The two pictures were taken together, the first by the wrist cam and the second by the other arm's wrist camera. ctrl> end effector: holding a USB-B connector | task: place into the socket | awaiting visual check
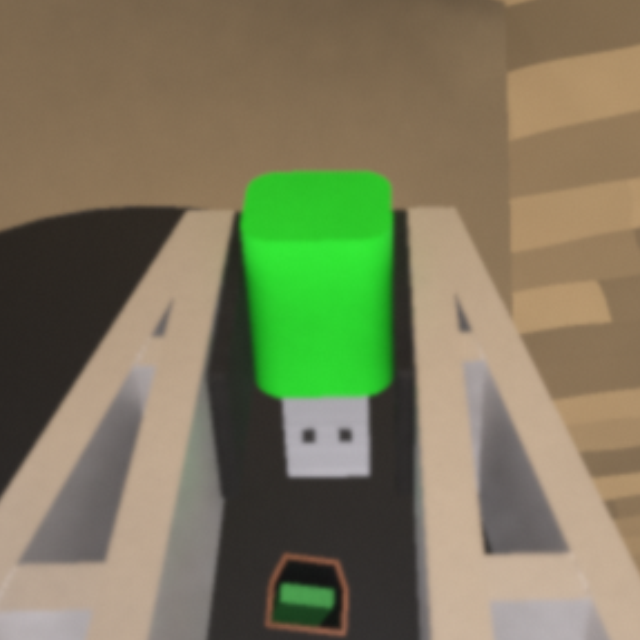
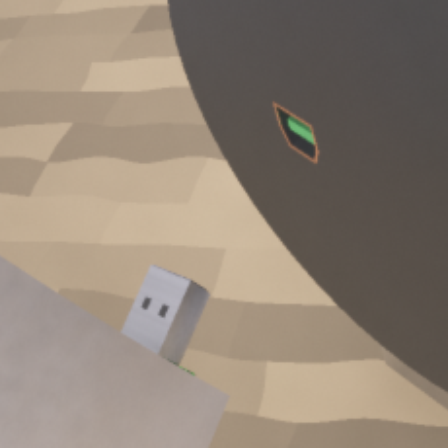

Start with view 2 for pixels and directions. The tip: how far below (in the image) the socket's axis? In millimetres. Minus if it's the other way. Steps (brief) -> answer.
Tip at [184, 279], socket at [297, 134]
Gap along the axis ≈ 28.3 mm
Pushed straight in, it lands at [322, 170]
Its miss has a component of 43.7 px toward the bottom of the picture
Scale that way ≈ 6.31 px/mm
Offset = 43.7 / 6.31 = 6.9 mm
Answer: 6.9

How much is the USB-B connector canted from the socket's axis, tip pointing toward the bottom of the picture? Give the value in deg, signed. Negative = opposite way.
-27
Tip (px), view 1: [330, 452]
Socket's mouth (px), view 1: [308, 593]
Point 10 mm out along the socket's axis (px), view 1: [327, 567]
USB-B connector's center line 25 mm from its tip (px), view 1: [319, 247]
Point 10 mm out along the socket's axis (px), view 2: [249, 170]
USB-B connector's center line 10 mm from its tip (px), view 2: [157, 341]
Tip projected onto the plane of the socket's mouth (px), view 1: [276, 545]
